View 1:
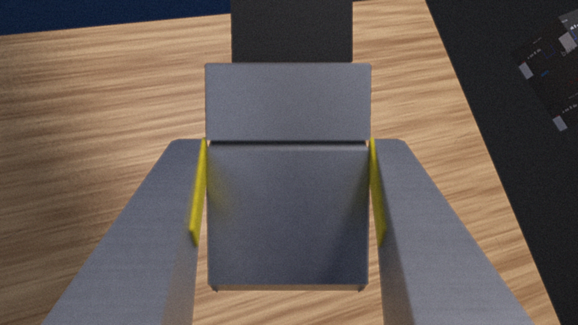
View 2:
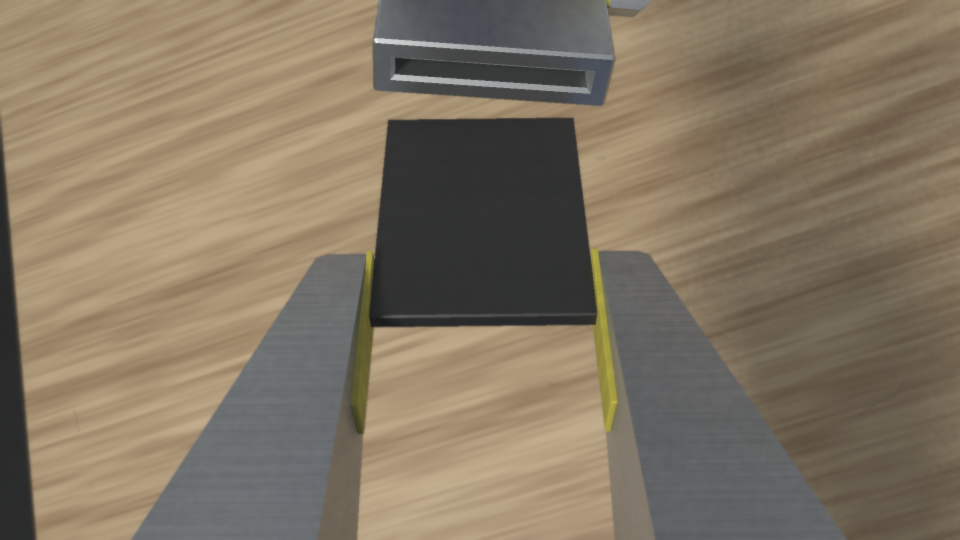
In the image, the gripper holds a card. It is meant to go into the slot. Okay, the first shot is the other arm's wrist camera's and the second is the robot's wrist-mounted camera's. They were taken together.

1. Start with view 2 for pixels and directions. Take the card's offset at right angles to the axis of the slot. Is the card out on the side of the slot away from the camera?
Yes
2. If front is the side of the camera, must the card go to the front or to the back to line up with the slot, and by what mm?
To the front, 7 mm.
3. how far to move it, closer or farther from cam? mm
closer, 7 mm
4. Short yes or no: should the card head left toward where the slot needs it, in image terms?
No
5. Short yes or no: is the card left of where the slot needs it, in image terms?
Yes
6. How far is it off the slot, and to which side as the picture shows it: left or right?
2 mm to the left
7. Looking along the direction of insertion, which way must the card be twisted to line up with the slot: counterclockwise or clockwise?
clockwise
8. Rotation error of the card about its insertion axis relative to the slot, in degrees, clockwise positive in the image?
-5
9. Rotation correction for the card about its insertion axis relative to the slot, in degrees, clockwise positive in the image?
+5
